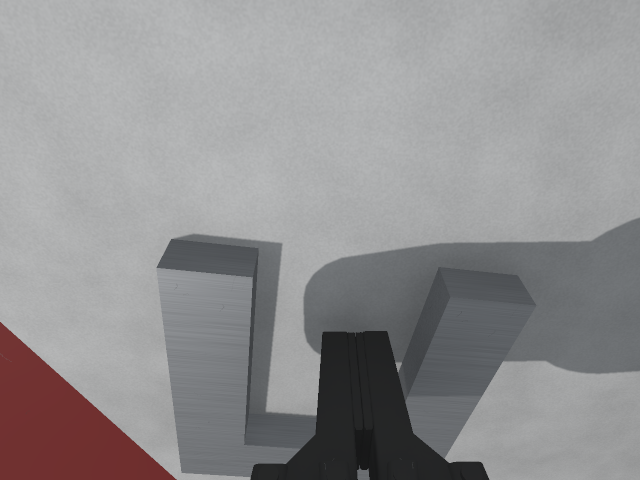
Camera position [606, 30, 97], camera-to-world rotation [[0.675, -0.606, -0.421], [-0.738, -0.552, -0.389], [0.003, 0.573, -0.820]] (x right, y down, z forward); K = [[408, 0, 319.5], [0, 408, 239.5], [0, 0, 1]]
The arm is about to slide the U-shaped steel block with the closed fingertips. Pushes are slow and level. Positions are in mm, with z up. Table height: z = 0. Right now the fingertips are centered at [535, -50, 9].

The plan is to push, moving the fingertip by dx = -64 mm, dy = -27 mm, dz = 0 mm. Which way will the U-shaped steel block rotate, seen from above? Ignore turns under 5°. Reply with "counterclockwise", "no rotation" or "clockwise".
no rotation

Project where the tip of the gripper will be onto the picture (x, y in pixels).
[291, 458]

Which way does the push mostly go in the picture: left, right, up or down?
down

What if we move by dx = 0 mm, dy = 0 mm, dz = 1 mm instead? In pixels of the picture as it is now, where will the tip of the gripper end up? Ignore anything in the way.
[354, 358]

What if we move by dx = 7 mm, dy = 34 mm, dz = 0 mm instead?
[288, 290]

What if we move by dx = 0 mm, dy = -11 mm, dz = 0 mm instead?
[376, 368]

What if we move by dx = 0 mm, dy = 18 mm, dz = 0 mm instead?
[312, 328]

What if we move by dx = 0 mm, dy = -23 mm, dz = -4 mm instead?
[398, 374]
